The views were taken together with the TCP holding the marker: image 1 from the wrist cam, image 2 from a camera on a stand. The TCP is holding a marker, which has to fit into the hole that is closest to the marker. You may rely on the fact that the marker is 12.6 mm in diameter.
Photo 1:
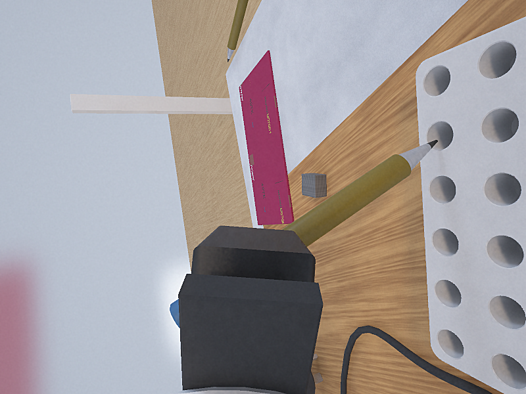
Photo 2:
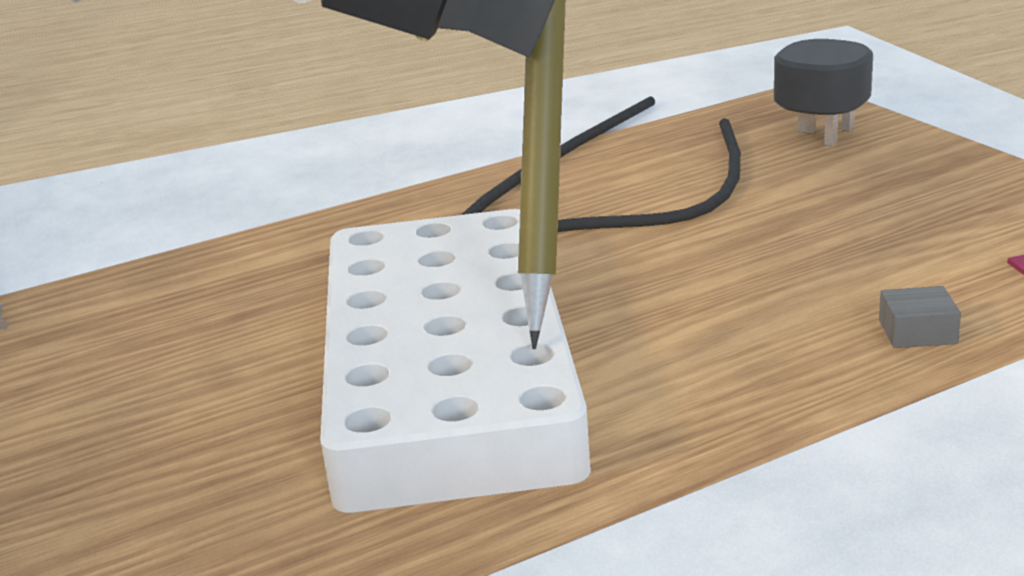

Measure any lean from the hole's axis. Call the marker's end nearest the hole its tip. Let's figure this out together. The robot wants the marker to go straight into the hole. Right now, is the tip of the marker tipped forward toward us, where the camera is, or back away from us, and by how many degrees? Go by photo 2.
Forward toward us, 27 degrees.

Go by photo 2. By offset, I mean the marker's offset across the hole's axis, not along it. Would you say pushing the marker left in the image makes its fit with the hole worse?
No

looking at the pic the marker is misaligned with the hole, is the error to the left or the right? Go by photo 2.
to the right

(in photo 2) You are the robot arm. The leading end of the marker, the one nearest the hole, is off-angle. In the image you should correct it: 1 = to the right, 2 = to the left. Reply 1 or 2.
1

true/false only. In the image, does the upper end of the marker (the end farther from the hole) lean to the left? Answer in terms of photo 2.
false

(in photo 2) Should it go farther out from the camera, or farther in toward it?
Farther in toward the camera, 2 mm.
